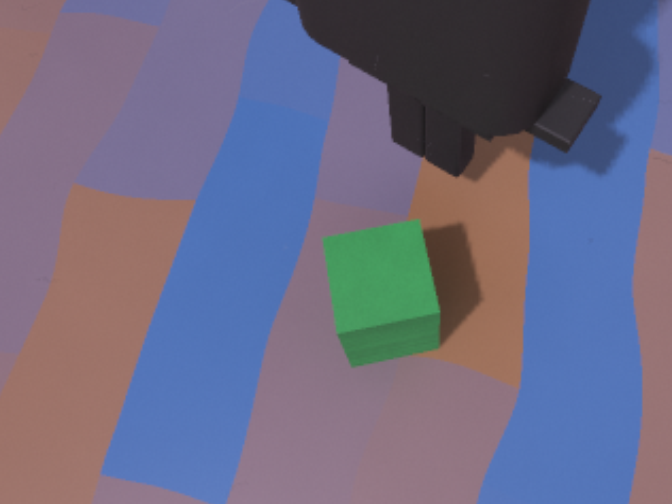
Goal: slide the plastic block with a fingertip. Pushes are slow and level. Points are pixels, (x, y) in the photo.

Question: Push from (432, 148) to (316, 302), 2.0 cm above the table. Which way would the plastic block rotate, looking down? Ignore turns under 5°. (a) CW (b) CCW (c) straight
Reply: b

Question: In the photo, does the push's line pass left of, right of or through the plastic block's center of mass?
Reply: Left of it
